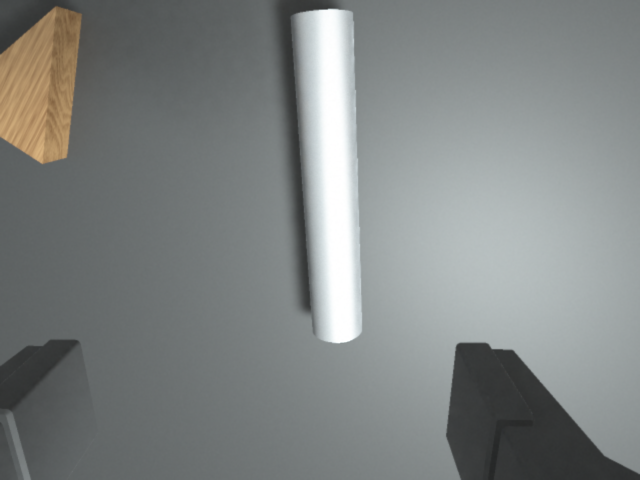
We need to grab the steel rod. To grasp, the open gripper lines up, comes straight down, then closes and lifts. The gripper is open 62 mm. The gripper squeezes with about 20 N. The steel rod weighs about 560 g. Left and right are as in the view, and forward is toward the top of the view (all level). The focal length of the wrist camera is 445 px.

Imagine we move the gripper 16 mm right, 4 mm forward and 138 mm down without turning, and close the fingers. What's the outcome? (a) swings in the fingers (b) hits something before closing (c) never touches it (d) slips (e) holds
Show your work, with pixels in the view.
Open fingertips: (274, 191) and (408, 191)
Their height above the table: 10 mm
Way in: clear.
The fingers overlap it by 15 mm from their tips.
Width at the pads: 25 mm
Once gripped, the pads press on it head-on.
Weight: about 560 g
Center of mass: (330, 189), 1 mm horizontally from the middle of where it's gripped
The pads can hold that.
Answer: e

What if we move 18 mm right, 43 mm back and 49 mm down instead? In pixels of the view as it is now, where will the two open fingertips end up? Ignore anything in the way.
(252, 403) and (454, 405)
